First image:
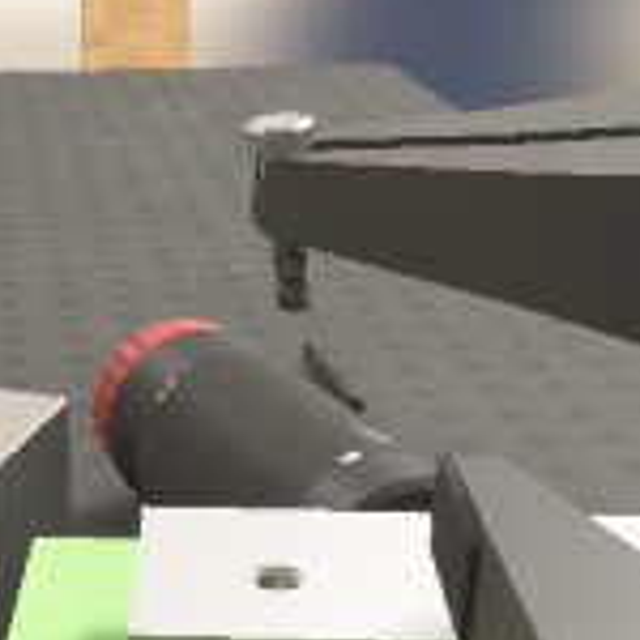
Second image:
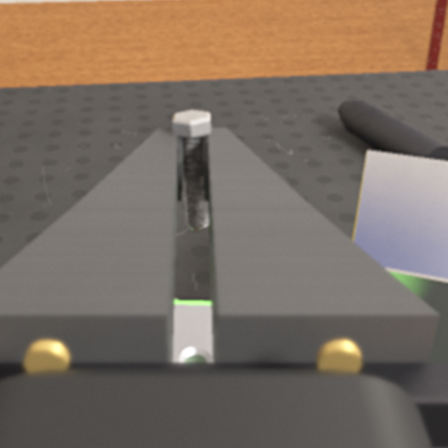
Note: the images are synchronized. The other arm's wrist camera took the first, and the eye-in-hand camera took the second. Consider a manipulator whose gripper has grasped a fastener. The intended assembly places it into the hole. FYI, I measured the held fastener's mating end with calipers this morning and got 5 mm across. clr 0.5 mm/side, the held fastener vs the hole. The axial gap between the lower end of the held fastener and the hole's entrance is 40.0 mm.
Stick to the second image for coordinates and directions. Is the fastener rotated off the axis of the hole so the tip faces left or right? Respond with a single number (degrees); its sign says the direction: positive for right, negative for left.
3
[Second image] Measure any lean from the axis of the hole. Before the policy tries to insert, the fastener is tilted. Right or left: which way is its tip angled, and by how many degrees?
Right, 3 degrees
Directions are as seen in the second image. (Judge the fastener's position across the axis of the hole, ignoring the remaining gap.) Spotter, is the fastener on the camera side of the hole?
Yes
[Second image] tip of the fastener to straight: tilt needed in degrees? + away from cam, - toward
+6°
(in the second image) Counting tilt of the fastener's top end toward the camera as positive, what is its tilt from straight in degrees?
-6°
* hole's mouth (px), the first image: [277, 577]
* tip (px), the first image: [292, 307]
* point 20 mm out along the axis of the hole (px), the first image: [281, 447]
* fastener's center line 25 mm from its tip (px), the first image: [278, 122]
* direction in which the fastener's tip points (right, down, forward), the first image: [0.11, 0.90, 0.41]
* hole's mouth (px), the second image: [195, 359]
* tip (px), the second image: [197, 224]
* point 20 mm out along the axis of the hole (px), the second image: [195, 294]
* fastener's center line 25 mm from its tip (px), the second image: [191, 116]
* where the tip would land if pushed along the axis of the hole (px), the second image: [196, 362]
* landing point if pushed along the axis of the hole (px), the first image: [282, 576]
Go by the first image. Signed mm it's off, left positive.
-0.8 mm
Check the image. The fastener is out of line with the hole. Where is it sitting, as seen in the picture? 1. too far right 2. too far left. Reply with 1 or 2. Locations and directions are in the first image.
1
